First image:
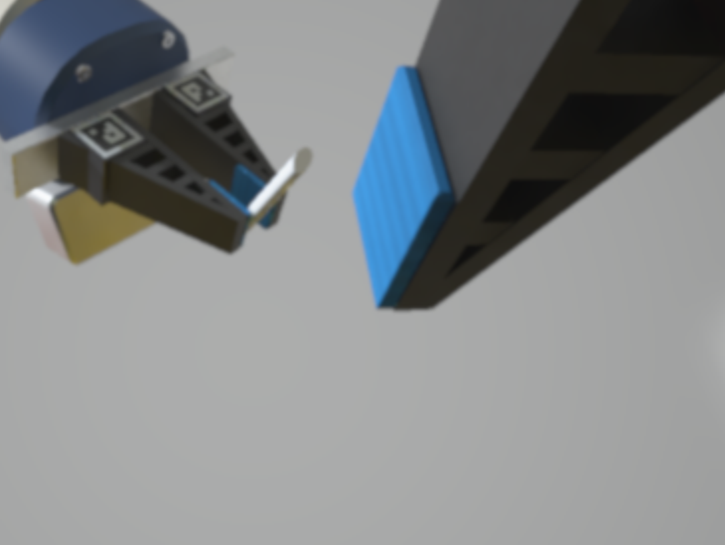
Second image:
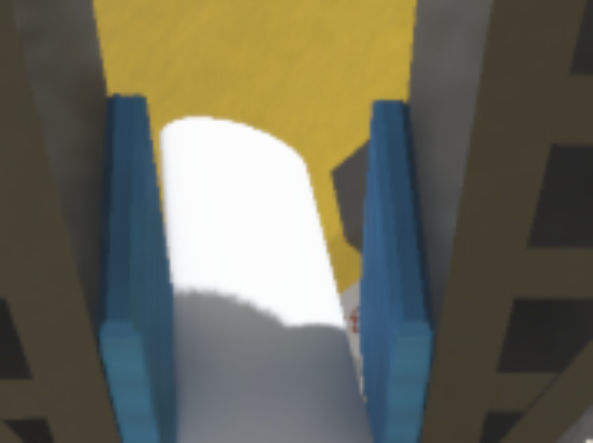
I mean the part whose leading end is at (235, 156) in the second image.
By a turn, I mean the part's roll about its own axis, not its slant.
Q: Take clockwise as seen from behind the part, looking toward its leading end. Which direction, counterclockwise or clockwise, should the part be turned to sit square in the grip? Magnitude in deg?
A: 18° counterclockwise
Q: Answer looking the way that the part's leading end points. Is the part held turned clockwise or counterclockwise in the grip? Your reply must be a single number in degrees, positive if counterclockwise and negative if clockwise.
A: -18
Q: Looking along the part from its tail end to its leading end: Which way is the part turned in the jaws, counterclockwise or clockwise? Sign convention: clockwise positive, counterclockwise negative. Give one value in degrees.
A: 18
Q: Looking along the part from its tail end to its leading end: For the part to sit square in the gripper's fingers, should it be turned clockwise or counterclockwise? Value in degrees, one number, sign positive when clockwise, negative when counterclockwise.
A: -18
